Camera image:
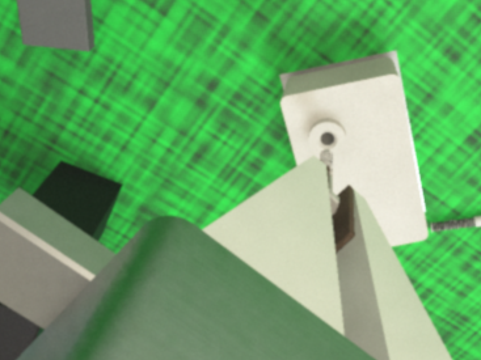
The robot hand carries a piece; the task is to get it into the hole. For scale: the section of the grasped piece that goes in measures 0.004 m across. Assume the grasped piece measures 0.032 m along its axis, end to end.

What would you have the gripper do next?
It's lined up and straight, so guide it straight in.
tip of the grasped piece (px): (326, 155)
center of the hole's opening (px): (327, 139)
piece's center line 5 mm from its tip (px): (326, 161)
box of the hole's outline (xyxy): [320, 133, 334, 146]
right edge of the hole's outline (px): (334, 140)
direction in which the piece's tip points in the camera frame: [-0.04, -0.39, 0.92]
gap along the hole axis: 12 mm
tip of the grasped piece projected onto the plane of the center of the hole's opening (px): (327, 140)
